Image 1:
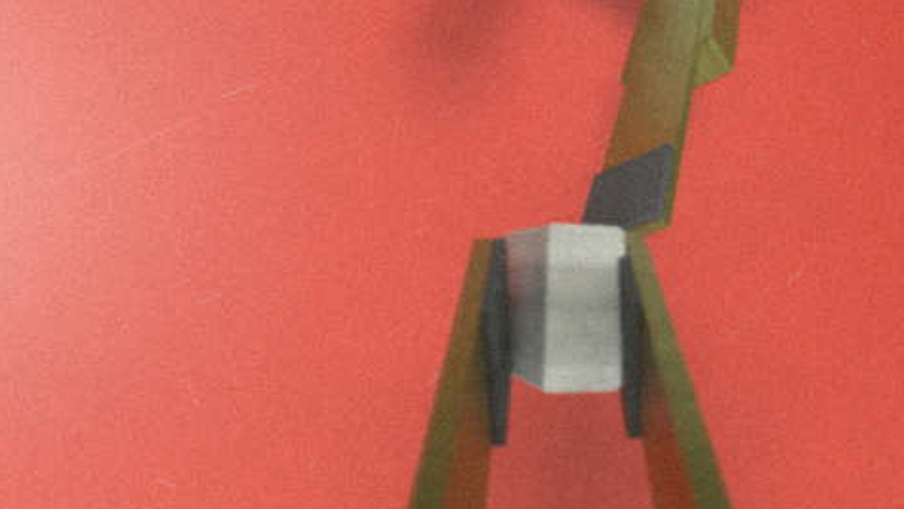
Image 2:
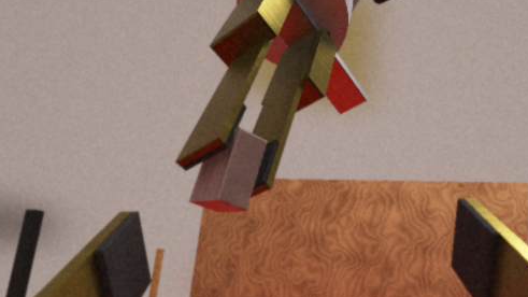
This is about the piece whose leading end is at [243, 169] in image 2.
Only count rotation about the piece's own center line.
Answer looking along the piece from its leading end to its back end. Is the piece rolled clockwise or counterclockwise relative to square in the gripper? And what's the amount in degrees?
18° counterclockwise
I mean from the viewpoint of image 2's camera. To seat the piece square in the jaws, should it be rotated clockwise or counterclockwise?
Clockwise
